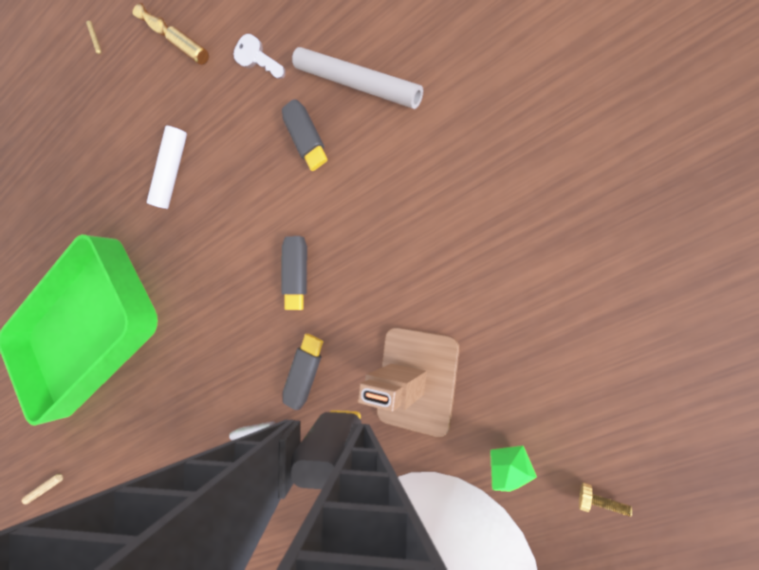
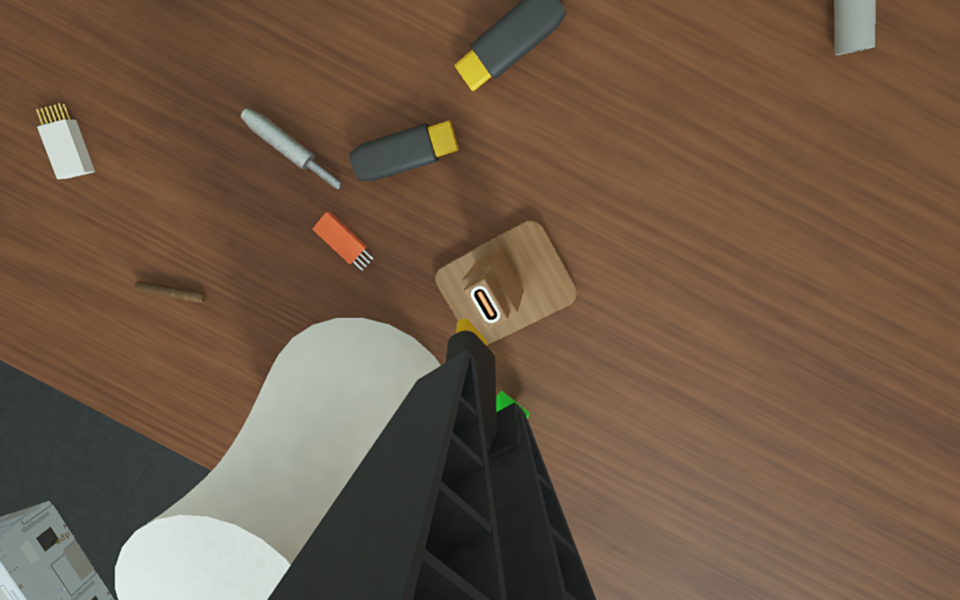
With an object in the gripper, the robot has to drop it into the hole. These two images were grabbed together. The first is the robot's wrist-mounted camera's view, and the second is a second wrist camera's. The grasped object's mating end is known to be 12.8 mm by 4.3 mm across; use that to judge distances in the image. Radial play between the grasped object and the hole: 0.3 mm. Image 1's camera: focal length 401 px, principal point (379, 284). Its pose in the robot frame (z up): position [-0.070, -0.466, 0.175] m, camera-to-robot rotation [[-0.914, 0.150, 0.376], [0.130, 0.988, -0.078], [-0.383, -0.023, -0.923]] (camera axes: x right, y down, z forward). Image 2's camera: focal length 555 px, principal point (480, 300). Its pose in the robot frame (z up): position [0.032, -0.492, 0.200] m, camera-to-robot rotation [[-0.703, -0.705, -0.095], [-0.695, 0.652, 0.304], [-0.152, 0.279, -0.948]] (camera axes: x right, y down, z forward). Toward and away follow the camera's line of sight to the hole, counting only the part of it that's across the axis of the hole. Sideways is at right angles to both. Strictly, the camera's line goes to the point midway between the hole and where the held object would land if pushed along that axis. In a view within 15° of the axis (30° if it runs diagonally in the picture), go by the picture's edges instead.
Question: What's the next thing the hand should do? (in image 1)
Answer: Swing the object's rear end 12° toward the top of the picture and 13° away from the viewer, pivoting on its tip. Turn it 5° clockwise, as seen from its rear end. Then slide it straight in.
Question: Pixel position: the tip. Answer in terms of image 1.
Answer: (344, 416)
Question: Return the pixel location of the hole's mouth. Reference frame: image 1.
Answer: (375, 397)
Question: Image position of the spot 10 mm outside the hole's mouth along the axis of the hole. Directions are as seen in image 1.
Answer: (367, 402)
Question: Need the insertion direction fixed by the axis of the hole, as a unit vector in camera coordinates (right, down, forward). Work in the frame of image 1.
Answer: [0.38, 0.02, 0.92]
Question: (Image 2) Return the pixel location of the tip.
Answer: (472, 332)
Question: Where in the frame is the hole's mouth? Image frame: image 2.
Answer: (485, 304)
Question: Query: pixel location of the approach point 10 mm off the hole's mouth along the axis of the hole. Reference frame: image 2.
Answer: (481, 312)
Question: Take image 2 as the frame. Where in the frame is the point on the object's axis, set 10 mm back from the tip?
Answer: (471, 351)
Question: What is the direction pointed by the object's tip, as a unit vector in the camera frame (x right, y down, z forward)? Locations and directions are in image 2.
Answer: [0.01, -0.52, 0.85]
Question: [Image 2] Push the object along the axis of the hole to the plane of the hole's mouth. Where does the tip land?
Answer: (486, 304)
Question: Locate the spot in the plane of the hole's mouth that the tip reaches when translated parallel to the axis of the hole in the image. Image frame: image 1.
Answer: (376, 397)
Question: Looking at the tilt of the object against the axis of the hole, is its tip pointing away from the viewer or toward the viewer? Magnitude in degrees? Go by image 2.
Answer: toward, 11°
